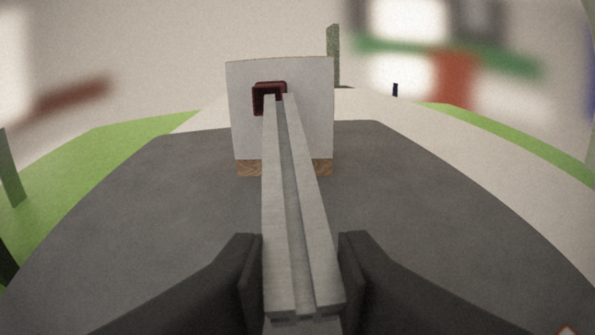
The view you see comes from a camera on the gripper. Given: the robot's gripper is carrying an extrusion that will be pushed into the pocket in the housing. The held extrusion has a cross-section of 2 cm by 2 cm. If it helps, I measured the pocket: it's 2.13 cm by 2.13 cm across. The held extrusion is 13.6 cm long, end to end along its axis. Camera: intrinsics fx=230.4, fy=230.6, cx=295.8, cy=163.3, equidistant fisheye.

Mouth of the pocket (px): (267, 100)
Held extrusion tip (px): (279, 106)
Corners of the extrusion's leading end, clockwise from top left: (264, 94), (292, 92), (293, 118), (266, 120)
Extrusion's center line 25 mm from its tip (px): (281, 122)
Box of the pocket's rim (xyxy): [253, 86, 281, 114]
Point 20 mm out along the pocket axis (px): (262, 105)
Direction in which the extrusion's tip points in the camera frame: [-0.11, -0.61, 0.79]
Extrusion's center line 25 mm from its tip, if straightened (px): (275, 113)
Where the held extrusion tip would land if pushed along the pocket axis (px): (281, 103)
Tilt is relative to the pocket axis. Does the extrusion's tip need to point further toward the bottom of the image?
Yes
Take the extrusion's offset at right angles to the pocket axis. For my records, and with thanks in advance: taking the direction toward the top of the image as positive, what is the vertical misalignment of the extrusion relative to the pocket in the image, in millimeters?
-2 mm
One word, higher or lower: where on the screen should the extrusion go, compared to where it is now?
higher
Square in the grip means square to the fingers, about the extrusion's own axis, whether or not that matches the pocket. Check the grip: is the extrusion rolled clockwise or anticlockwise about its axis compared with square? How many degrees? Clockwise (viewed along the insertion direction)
0°
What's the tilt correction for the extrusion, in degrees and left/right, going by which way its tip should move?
8° right
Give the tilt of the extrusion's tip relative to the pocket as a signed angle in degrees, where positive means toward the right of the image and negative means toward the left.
-8°
